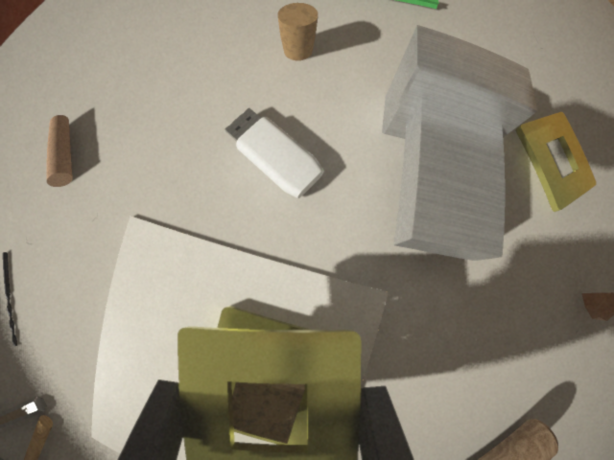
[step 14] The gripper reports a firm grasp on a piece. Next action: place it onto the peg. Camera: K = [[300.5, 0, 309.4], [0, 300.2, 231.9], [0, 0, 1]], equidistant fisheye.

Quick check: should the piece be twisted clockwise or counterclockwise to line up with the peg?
clockwise
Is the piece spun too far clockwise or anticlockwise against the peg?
anticlockwise
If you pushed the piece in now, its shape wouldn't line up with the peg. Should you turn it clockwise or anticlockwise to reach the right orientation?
Turn it clockwise.
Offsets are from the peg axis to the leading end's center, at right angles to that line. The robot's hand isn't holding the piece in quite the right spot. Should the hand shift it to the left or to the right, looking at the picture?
It should shift it to the left.
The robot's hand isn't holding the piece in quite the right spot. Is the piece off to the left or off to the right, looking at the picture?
It's off to the right.
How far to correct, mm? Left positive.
2.0 mm
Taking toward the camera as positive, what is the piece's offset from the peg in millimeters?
2.3 mm
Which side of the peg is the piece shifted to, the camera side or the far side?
The camera side, 2.3 mm.
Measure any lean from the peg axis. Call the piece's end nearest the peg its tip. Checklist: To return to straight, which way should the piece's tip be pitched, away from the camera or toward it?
The tip should be pitched 4° toward the camera.
